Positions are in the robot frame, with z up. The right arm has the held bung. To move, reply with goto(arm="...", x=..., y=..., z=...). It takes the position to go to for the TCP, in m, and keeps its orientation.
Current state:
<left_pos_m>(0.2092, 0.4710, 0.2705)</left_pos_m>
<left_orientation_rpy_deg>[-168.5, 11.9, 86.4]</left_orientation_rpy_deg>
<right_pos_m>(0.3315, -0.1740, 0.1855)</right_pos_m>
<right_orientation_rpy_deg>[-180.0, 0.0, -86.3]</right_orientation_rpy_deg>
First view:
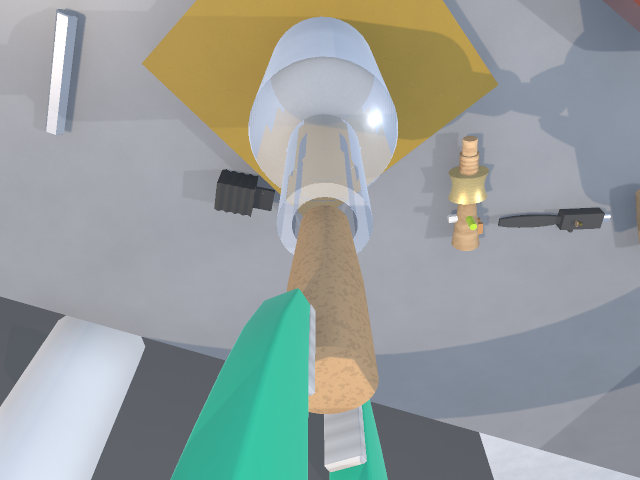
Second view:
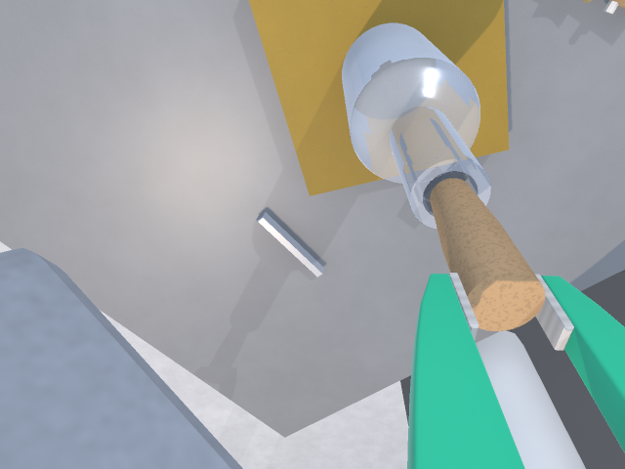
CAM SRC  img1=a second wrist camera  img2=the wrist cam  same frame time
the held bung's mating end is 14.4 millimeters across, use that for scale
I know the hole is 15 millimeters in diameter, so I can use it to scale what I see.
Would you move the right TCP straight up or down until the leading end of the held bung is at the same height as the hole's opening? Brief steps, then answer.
Now at (0.3315, -0.1740, 0.1855)
Move by (0.0000, 0.0000, -0.0002)
x: 0.3315 + 0.0000 = 0.3315
y: -0.1740 + 0.0000 = -0.1740
z: 0.1855 - 0.0002 = 0.1853
So: goto(arm="right", x=0.3315, y=-0.1740, z=0.1853)

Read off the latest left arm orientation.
[-168.5, 11.9, 86.4]
